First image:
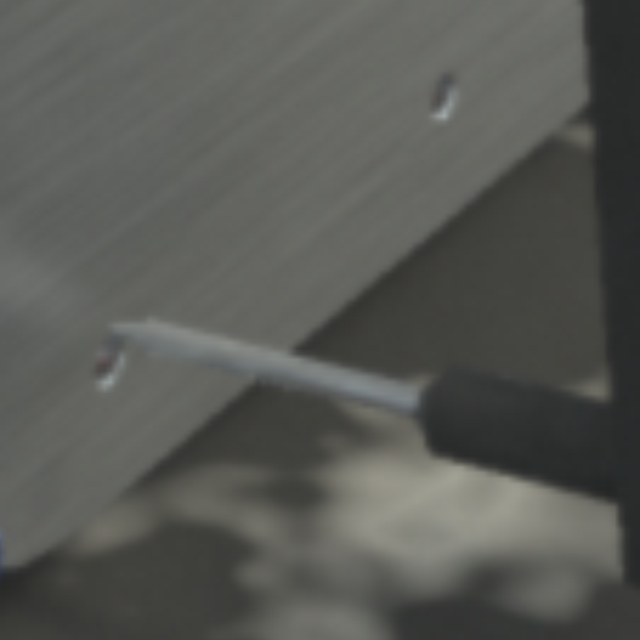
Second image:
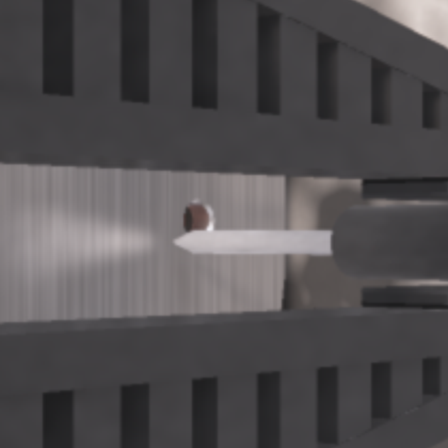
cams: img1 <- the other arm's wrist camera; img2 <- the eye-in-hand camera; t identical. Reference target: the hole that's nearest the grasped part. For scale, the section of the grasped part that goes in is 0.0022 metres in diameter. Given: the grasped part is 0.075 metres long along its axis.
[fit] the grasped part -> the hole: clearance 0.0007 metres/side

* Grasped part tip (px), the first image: [110, 326]
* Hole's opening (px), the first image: [110, 359]
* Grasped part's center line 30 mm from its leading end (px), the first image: [497, 423]
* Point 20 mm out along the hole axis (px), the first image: [359, 444]
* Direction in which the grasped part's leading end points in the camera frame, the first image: [-0.78, -0.19, 0.59]
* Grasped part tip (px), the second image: [174, 241]
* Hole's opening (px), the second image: [198, 220]
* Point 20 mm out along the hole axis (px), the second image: [344, 218]
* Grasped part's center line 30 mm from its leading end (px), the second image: [386, 242]
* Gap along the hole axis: 1.4 mm
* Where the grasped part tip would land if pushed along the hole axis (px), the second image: [165, 241]
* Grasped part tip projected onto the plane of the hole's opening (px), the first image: [94, 320]

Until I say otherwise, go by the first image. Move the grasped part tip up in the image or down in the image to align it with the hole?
Down

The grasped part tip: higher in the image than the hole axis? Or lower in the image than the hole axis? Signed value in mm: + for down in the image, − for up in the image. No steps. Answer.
-2.2

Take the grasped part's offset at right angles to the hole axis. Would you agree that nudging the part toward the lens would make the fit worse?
Yes

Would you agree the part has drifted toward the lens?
Yes

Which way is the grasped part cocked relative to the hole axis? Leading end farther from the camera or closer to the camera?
Farther

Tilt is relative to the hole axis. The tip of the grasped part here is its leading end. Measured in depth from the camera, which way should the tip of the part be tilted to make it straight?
Toward the camera

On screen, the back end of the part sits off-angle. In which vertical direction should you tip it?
Down

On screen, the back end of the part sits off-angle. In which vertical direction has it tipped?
Up
